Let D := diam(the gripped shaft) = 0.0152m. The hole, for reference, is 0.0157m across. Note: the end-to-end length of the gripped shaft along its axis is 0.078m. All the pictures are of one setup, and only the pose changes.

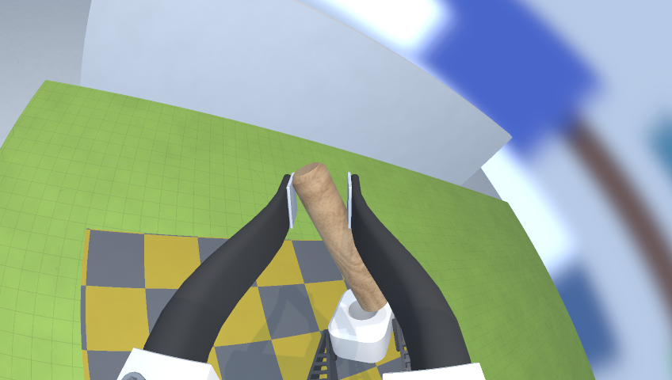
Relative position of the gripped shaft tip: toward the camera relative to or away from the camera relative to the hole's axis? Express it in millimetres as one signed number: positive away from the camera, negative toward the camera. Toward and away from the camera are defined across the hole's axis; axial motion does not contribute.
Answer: -5
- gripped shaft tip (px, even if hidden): (375, 302)

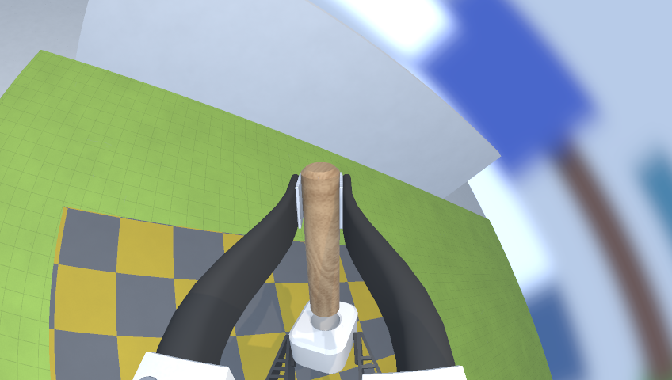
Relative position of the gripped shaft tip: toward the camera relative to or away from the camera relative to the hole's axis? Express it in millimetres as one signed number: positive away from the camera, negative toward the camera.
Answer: 0
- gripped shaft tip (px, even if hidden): (325, 309)

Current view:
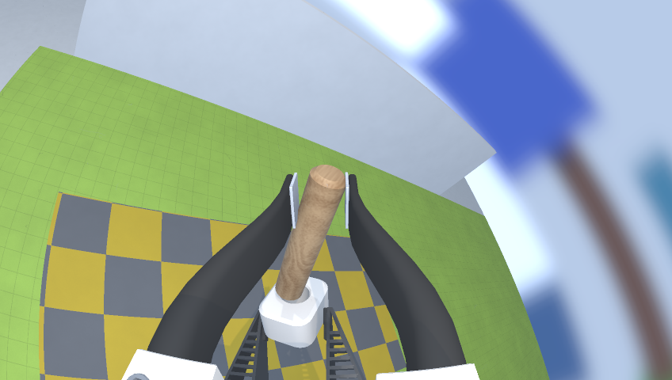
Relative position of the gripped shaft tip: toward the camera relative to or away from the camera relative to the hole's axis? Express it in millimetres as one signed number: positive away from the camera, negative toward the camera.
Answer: 0
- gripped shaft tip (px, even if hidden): (288, 290)

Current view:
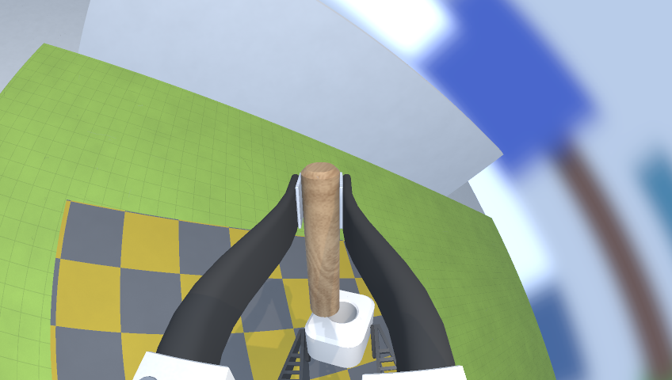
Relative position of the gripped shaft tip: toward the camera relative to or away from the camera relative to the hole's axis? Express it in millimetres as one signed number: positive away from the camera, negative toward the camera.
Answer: 1
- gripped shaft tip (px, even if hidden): (325, 309)

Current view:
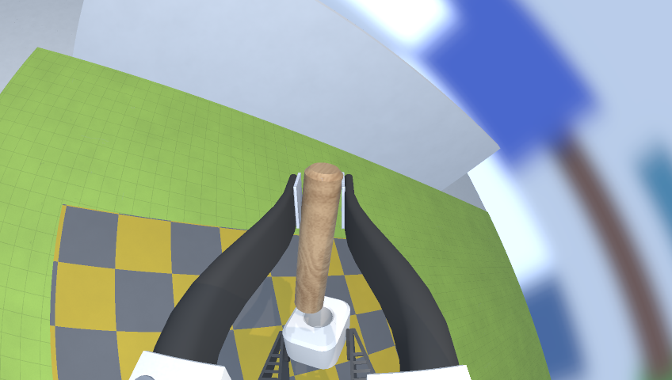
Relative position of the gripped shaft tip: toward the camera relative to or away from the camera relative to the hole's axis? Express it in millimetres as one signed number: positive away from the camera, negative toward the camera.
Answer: 0
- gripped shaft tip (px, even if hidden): (308, 305)

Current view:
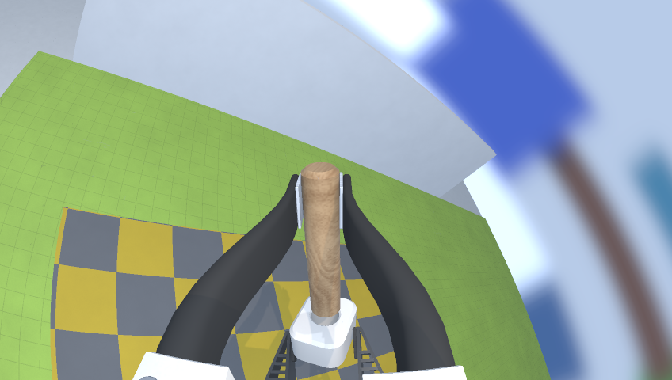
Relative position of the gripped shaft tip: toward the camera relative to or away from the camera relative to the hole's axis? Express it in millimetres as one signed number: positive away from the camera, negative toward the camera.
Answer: -4
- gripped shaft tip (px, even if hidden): (325, 309)

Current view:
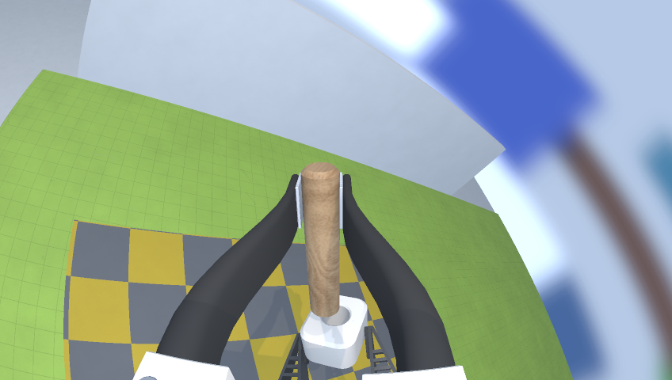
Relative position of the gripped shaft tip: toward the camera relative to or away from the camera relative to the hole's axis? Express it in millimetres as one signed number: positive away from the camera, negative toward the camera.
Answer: -2
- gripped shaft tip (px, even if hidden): (325, 309)

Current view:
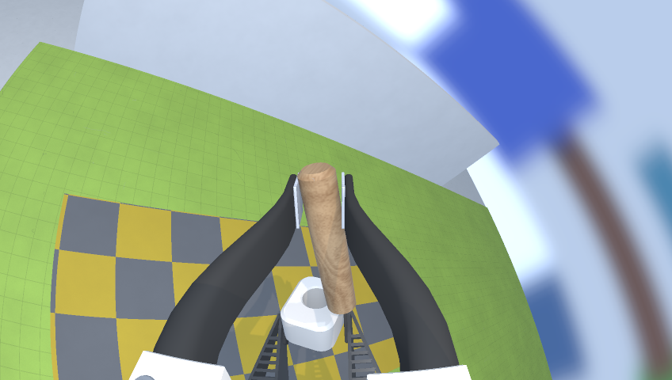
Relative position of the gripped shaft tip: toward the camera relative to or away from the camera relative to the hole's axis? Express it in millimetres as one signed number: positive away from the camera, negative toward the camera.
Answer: -10
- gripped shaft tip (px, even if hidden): (342, 305)
